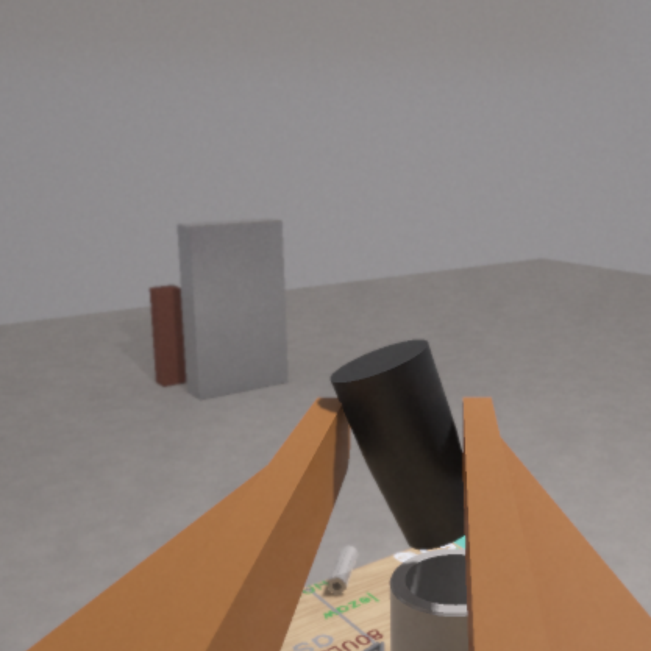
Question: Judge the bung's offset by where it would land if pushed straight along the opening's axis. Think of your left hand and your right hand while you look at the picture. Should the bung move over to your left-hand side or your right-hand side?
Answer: It should move over to the right-hand side.
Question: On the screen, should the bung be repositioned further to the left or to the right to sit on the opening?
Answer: It should be repositioned further to the right.
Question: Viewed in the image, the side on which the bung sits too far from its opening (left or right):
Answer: Left
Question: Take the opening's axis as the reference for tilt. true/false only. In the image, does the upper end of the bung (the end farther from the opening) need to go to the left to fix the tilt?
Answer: false
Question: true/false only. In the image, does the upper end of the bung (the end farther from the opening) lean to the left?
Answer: true
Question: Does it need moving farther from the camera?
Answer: No.
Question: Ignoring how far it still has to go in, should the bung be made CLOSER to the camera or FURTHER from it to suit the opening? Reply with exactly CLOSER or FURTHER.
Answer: CLOSER
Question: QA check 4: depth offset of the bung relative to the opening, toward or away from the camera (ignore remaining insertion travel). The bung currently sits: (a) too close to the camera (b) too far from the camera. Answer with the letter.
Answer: b
